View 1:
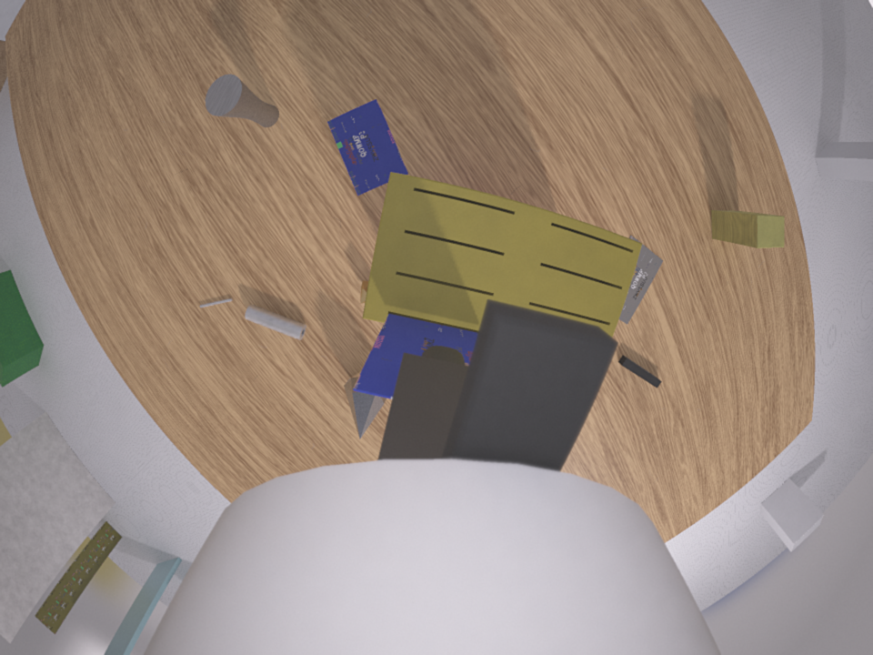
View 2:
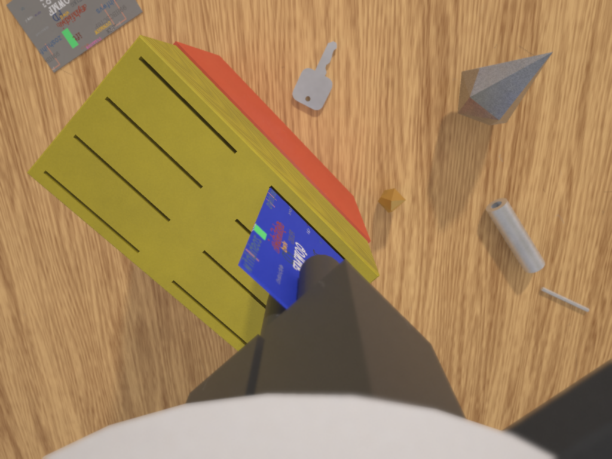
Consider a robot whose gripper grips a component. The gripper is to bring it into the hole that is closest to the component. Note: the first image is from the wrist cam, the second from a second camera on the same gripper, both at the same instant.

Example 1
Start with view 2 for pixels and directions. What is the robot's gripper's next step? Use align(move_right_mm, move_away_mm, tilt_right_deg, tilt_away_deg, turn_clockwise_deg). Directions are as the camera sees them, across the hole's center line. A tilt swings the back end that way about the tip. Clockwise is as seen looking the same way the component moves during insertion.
align(0.2, 0.2, 0, 0, 0)
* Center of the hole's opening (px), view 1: [435, 322]
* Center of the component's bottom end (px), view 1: [436, 324]
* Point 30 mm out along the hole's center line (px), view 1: [435, 342]
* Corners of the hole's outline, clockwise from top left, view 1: [389, 311], [482, 331], [481, 334], [388, 314]
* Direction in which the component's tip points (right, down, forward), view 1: [0.01, -0.32, 0.95]
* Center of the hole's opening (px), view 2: [311, 227]
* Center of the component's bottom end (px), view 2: [311, 228]
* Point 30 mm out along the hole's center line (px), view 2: [311, 251]
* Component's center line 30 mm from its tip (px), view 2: [311, 253]
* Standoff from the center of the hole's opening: 2.7 mm
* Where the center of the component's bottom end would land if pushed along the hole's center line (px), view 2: [311, 227]
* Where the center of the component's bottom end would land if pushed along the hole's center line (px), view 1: [436, 323]
